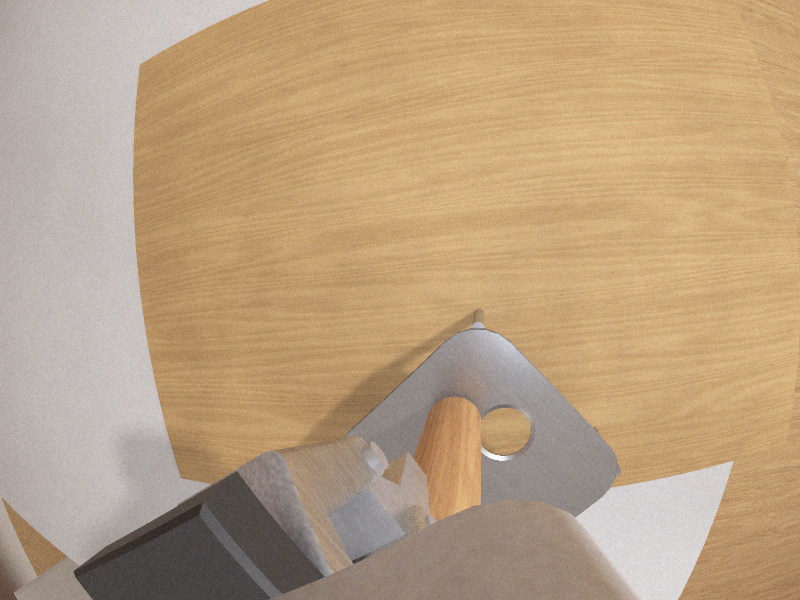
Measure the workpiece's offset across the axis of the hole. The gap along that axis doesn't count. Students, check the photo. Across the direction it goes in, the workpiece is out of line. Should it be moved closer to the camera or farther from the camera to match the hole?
Farther
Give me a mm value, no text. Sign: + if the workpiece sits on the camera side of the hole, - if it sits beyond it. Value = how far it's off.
5.3
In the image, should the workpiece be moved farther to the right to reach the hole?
Yes
